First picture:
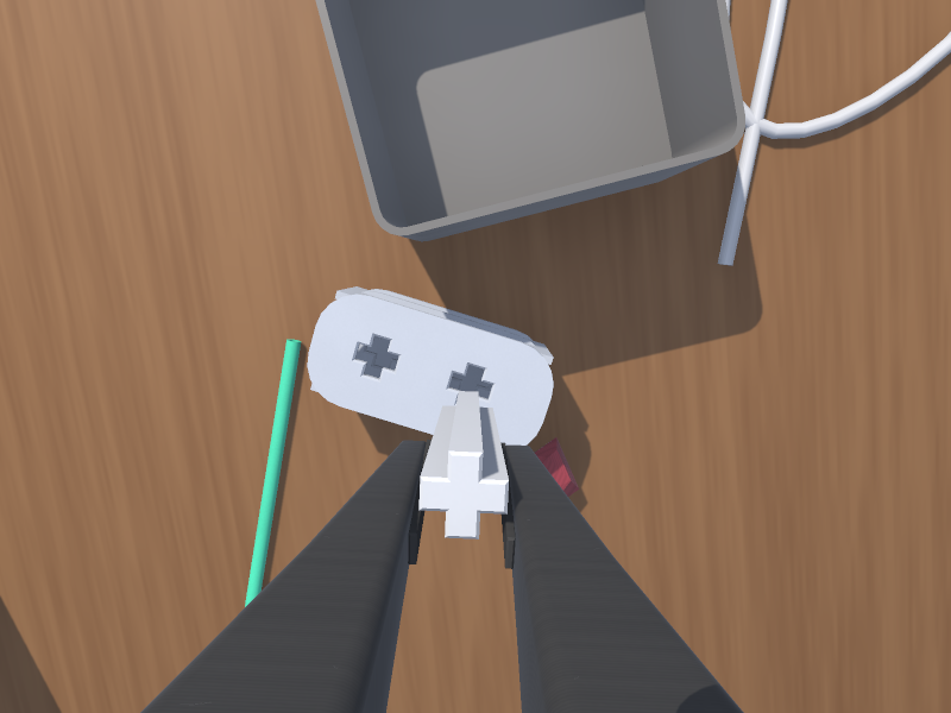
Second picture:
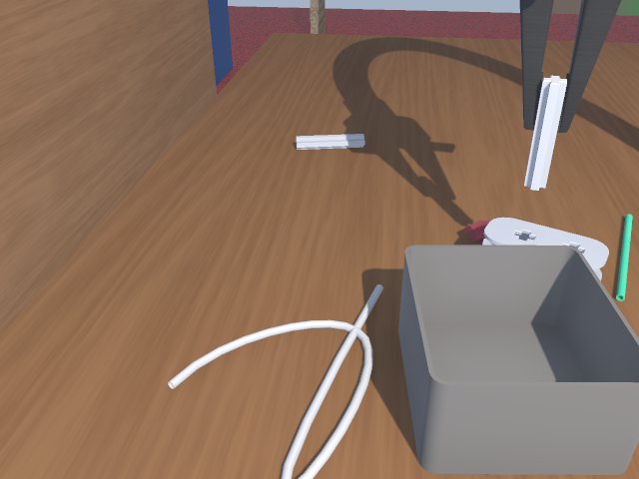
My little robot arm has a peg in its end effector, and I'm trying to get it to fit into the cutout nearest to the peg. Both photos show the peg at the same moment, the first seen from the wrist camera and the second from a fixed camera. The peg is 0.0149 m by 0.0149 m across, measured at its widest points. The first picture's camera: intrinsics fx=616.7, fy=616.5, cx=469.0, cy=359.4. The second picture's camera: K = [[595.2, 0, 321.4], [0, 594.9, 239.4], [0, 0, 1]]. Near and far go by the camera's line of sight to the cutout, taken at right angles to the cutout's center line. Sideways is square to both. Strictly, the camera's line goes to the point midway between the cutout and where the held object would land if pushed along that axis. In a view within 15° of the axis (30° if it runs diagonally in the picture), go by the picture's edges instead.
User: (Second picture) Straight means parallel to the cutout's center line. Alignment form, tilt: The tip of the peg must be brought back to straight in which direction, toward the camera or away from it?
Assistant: The tip must be brought back 5.1° toward the camera.
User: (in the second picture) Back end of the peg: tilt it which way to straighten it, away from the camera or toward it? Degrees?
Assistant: Away from the camera, 5.1°
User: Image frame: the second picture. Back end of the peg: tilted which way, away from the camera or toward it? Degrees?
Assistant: Toward the camera, 5.1°
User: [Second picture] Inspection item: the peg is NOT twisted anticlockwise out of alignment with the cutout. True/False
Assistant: False
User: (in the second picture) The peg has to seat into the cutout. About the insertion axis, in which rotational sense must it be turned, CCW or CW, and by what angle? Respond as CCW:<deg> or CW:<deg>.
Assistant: CW:14.6
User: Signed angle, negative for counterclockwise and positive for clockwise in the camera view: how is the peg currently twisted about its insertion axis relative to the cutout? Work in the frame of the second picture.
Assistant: -14.6°
